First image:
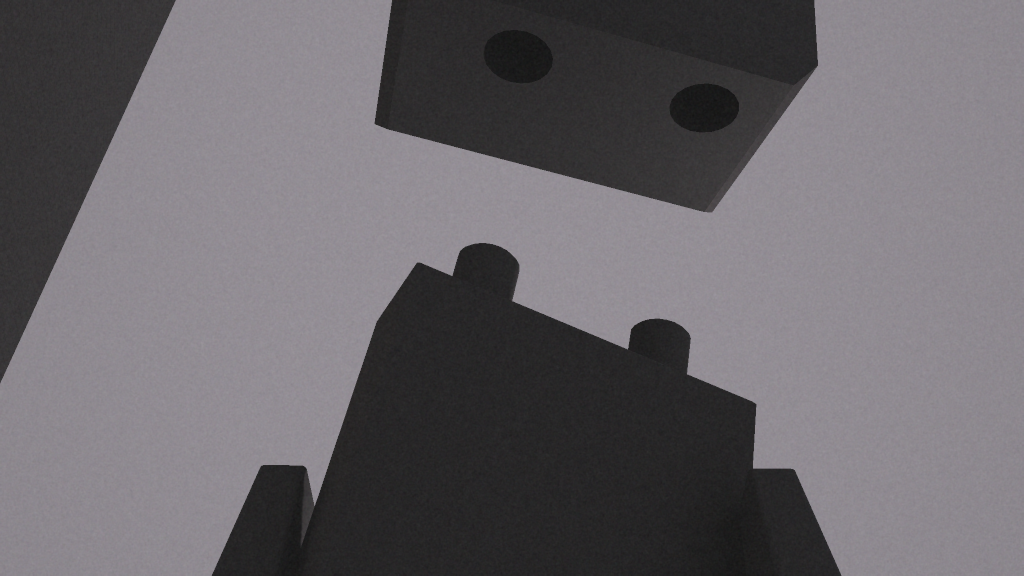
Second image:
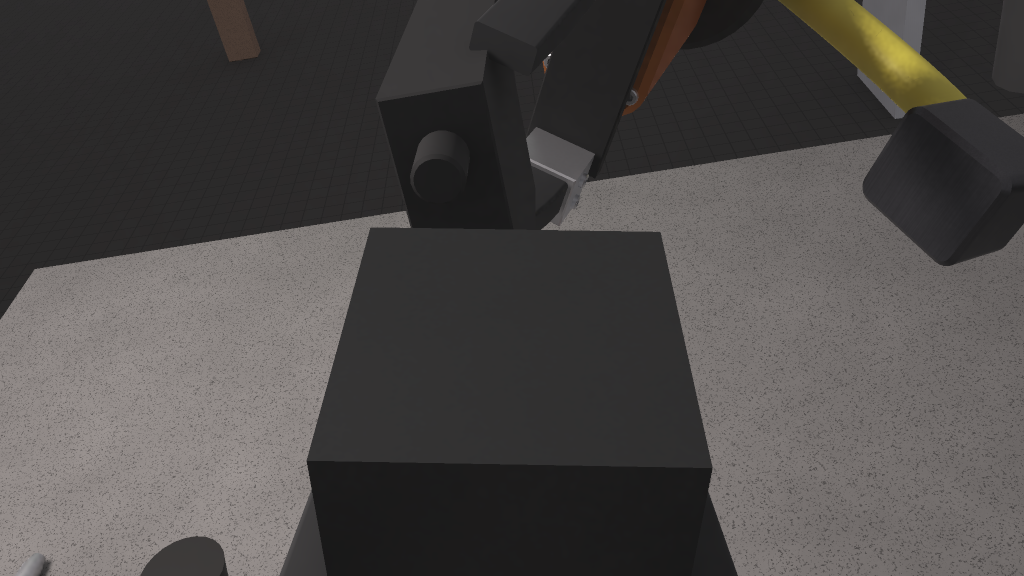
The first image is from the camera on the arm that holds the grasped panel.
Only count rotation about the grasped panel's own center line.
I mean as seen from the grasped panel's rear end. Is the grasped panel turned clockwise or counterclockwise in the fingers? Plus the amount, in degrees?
25° clockwise
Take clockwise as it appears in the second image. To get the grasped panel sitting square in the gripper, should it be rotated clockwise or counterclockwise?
clockwise
